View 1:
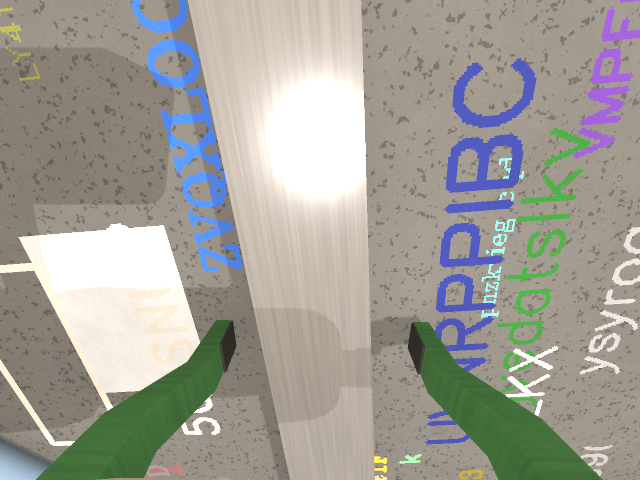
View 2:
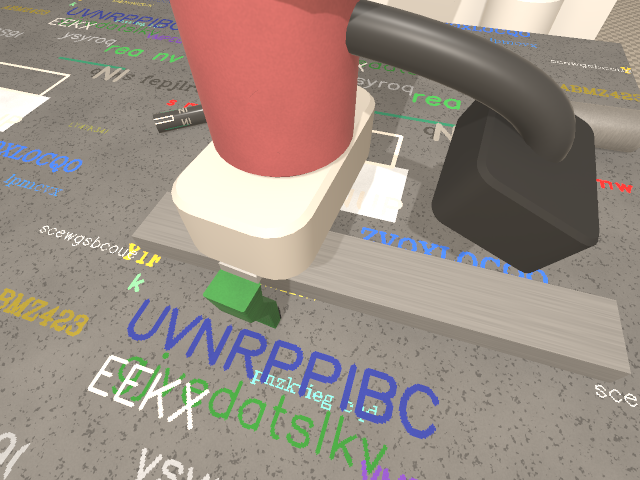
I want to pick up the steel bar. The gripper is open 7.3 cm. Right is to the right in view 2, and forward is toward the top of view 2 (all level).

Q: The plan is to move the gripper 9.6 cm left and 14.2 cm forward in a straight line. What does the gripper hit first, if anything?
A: The steel bar
